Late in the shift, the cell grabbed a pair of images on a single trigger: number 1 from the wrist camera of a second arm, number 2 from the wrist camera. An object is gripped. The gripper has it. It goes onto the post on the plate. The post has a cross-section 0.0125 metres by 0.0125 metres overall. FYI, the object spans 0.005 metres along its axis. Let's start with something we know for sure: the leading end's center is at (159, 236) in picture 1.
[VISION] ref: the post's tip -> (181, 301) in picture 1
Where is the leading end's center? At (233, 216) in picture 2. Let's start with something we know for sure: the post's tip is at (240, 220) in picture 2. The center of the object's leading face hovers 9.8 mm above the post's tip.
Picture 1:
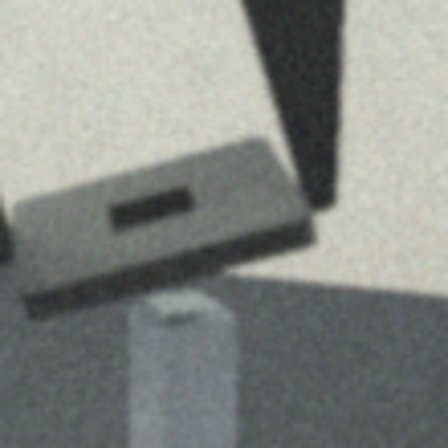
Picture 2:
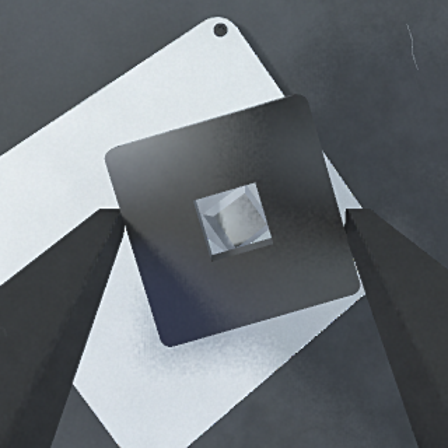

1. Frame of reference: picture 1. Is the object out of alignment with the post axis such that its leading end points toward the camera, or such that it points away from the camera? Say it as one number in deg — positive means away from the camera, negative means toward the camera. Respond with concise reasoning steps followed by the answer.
If it were straight, the object would be seen about 76° from end-on
It's seen about 70° from end-on
Its rear end leans 76 - 70 = 6° toward the camera, so its leading end points away from the camera
Final answer: 6

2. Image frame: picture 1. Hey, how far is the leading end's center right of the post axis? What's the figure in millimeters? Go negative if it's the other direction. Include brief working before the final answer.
Leading end at (159, 236), post at (181, 301)
Gap along the axis ≈ 9.8 mm
Pushed straight on, it lands at (160, 297)
Its miss has a component of 21.7 px left
Scale that way ≈ 6.44 px/mm
Offset = 21.7 / 6.44 = 3.4 mm
Final answer: -3.4

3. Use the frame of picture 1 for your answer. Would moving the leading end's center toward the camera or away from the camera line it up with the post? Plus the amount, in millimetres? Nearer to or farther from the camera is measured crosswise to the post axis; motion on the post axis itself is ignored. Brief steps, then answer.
Picture 1: leading end at (159, 236), post at (181, 301)
Picture 2: leading end at (233, 216), post at (240, 220)
Let g be the gap along the axis, d the offset away from picture 1's camera, and s the offset to the right in picture 1
s ≈ -3.4 mm
In picture 1 it looks 10.1 mm out along the axis: 0.96 g + 0.29 d = 10.1
In picture 2 it looks -0.1 mm across the axis (down is positive): -0.82 d - 0.58 s = -0.1
Solving: g = 9.8 mm, d = 2.5 mm
Final answer: 2.5 mm toward

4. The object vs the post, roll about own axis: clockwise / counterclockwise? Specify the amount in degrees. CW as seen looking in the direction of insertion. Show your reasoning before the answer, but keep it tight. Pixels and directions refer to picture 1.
Across its leading end, its midline runs from (23, 274) to (294, 199)
Matched to the post, that would run from (32, 287) to (279, 188)
So it's rolled about 19° clockwise
Final answer: 19° clockwise

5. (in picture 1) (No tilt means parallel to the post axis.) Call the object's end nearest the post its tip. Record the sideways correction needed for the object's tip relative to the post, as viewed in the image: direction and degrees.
Left, 13°

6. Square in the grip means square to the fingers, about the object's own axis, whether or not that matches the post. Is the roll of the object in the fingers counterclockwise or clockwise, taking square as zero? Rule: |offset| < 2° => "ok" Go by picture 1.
counterclockwise
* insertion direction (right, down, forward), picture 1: [0.06, 0.92, 0.39]
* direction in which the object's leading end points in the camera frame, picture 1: [0.31, 0.85, 0.43]
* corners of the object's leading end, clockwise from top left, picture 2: (106, 148), (302, 91), (358, 283), (165, 339)
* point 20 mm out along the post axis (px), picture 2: (262, 229)
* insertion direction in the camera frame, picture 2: [-0.21, 0.09, 0.97]
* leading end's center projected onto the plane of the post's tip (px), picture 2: (224, 213)
